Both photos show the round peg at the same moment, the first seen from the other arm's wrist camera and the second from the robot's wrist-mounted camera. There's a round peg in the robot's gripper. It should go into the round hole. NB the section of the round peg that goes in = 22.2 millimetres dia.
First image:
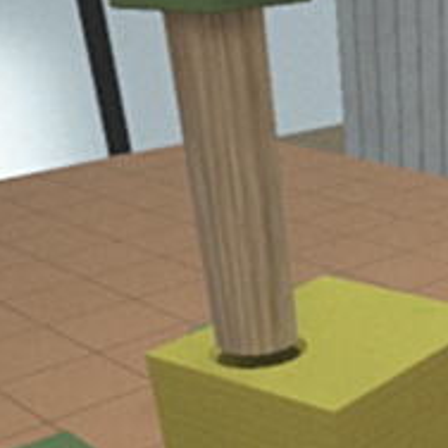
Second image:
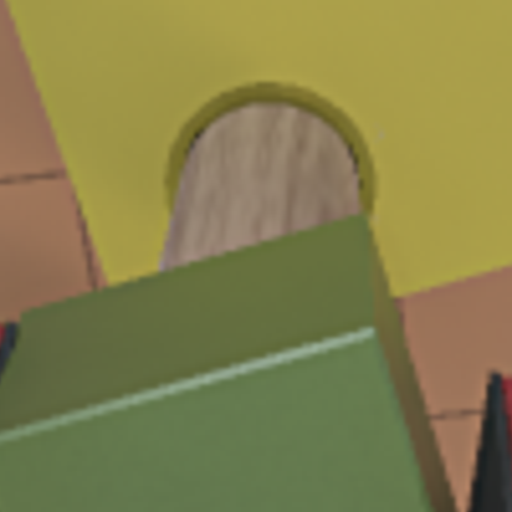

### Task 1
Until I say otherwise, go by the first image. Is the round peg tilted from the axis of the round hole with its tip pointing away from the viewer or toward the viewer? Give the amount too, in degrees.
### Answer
0 deg
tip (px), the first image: (257, 338)
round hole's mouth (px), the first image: (257, 349)
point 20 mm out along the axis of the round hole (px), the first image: (247, 275)
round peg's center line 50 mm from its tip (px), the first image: (230, 137)
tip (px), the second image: (270, 191)
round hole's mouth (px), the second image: (270, 186)
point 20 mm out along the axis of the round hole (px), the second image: (265, 231)
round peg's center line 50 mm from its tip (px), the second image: (257, 321)
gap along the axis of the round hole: 2.9 mm
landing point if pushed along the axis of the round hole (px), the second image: (270, 185)
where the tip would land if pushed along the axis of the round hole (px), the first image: (258, 348)

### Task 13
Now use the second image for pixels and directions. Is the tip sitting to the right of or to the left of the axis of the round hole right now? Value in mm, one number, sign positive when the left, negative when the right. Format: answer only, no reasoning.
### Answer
0.0

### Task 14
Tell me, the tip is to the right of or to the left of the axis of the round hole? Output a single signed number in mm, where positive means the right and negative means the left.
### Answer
0.0
